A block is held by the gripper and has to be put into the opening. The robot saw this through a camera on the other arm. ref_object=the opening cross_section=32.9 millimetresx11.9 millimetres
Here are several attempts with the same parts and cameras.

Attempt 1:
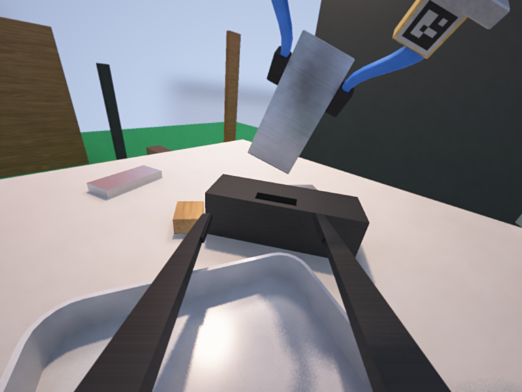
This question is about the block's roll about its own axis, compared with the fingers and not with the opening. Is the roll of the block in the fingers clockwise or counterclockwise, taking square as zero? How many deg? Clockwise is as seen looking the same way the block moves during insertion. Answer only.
0°
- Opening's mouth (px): (276, 198)
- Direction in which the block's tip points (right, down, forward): [-0.43, 0.78, 0.46]

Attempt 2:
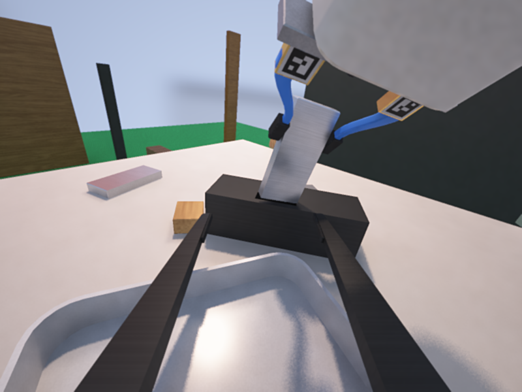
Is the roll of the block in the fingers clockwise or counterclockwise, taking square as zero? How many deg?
Counterclockwise, 2°
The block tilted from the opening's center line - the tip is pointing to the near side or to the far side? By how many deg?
Far side, 1°
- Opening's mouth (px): (276, 198)
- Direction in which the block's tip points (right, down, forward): [-0.31, 0.81, 0.51]

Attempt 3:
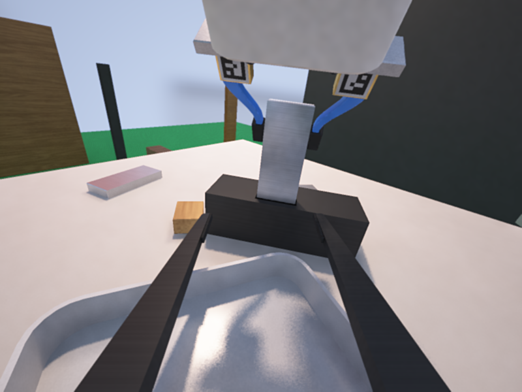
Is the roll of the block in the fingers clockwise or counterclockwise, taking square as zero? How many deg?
0°
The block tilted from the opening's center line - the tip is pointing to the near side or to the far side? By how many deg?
0°
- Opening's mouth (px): (276, 198)
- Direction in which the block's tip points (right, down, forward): [-0.11, 0.87, 0.48]

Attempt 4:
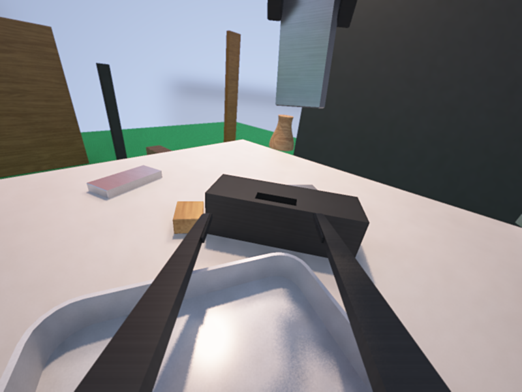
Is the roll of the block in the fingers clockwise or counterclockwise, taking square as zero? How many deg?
Clockwise, 24°
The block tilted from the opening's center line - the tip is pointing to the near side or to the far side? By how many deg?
Near side, 3°
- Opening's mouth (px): (276, 198)
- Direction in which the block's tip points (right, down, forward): [-0.04, 0.90, 0.43]

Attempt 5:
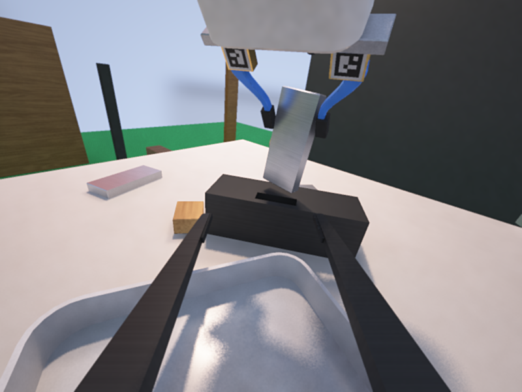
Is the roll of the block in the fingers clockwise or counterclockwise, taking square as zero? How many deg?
Clockwise, 17°
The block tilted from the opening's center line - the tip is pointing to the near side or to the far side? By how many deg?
0°
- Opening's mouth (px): (276, 198)
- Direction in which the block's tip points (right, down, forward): [-0.19, 0.85, 0.49]

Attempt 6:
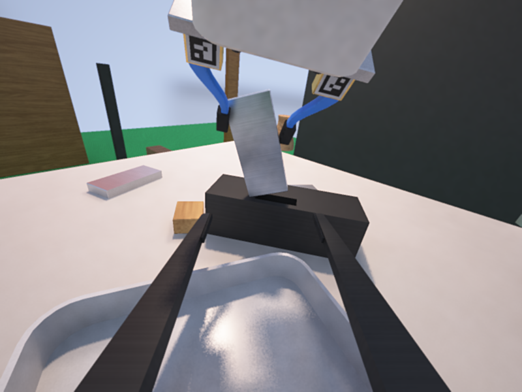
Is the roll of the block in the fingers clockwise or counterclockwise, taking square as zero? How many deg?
Clockwise, 10°
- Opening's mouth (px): (276, 198)
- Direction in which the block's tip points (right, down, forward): [0.22, 0.86, 0.46]

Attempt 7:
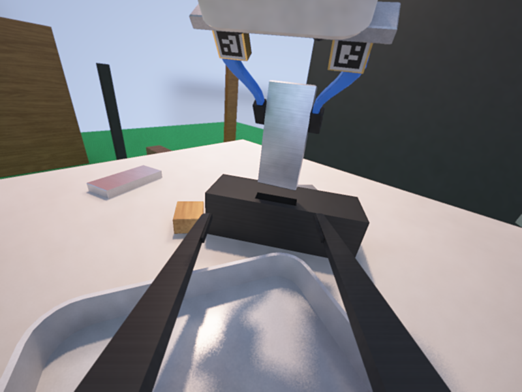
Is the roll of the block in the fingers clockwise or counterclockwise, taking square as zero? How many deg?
0°
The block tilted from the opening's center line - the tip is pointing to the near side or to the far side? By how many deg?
Near side, 3°
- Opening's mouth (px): (276, 198)
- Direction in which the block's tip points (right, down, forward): [-0.12, 0.89, 0.43]

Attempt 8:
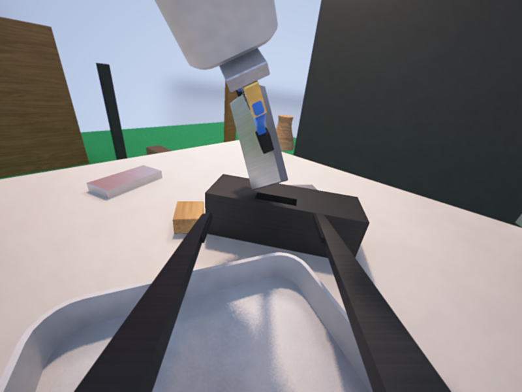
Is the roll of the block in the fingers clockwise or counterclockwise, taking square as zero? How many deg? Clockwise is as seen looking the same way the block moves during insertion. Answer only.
Counterclockwise, 35°
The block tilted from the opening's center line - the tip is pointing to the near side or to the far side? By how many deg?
Near side, 25°
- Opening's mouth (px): (276, 198)
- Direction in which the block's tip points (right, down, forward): [0.25, 0.97, 0.05]
